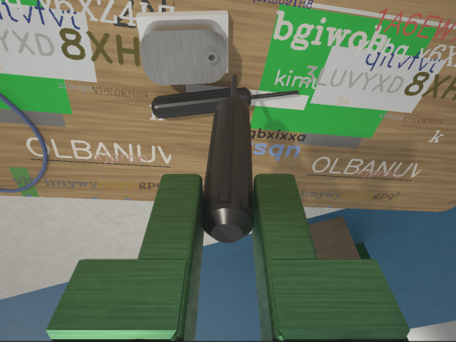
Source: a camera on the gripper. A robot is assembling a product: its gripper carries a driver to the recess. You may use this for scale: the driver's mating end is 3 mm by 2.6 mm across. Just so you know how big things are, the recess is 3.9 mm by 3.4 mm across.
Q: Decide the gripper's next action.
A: Swing the driver's rear end 6 degrees right and 3 degrees away from the camera, pivoting on its leading end. Shift the driver 11.1 mm left and 6.5 mm toward the camera. Then guide it straight in.

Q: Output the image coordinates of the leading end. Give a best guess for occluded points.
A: (234, 76)

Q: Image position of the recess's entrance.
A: (211, 57)

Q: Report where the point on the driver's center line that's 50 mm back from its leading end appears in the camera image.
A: (232, 127)

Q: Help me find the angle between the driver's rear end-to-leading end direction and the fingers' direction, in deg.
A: 5 degrees

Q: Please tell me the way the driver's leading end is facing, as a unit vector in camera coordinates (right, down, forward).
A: [0.04, -0.67, 0.74]

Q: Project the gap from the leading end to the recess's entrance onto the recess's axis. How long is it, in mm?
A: 13.5 mm

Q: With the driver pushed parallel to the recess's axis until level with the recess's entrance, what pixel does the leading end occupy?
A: (232, 65)

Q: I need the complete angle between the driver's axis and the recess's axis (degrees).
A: 7 degrees

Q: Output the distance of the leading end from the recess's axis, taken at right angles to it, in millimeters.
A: 12.9 mm
